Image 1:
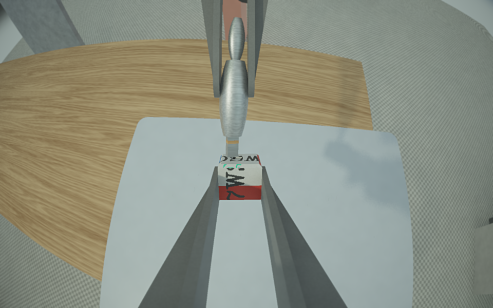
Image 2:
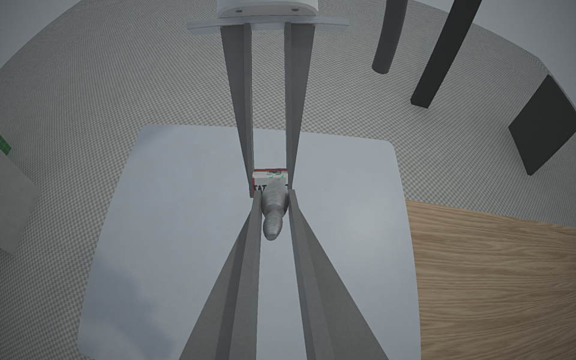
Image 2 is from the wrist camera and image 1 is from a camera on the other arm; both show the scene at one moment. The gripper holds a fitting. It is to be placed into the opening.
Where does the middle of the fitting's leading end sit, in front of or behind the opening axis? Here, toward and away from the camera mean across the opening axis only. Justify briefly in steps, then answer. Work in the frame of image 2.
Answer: Image 2: tip at (276, 182), opening at (273, 193)
Image 1: tip at (231, 156), opening at (237, 157)
Let g be the gap along the axis, d the offset away from image 2's camera, and s the offset to the right in image 2
s ≈ 2.6 mm
In image 2 it looks -6.8 mm out along the axis: 0.3 g + 0.95 d - 0.02 s = -6.8
In image 1 it looks 0.9 mm out along the axis: 0.95 g + 0.31 d = 0.9
Solving: g = 3.6 mm, d = -8.3 mm
Final answer: In front
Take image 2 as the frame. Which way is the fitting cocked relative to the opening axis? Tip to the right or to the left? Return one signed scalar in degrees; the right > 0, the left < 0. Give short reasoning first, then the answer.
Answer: Tip at (276, 182)
50 mm back along its center line: (273, 215)
If it were straight, that would be at (278, 212)
The difference has a component of 5.3 px to the left
At about 2.32 px/mm, that's 5.3 / 2.32 = 2.3 mm
Its tail end leans asin(2.3 / 50) = 3° that way, so its tip points to the right
Final answer: 3
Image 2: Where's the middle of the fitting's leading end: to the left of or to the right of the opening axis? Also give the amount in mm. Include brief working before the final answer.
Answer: Tip at (276, 182), opening at (273, 193)
Gap along the axis ≈ 3.6 mm
Pushed straight in, it lands at (276, 180)
Its miss has a component of 4.1 px to the right
Scale that way ≈ 1.6 px/mm
Offset = 4.1 / 1.6 = 2.6 mm
Final answer: 2.6 mm right
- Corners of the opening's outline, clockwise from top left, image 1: (231, 156), (242, 156), (242, 159), (231, 159)
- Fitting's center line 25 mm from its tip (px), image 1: (233, 106)
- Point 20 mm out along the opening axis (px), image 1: (236, 121)
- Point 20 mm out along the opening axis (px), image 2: (273, 204)
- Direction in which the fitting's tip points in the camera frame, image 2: [-0.01, -0.28, 0.96]
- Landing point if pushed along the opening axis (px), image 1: (231, 162)
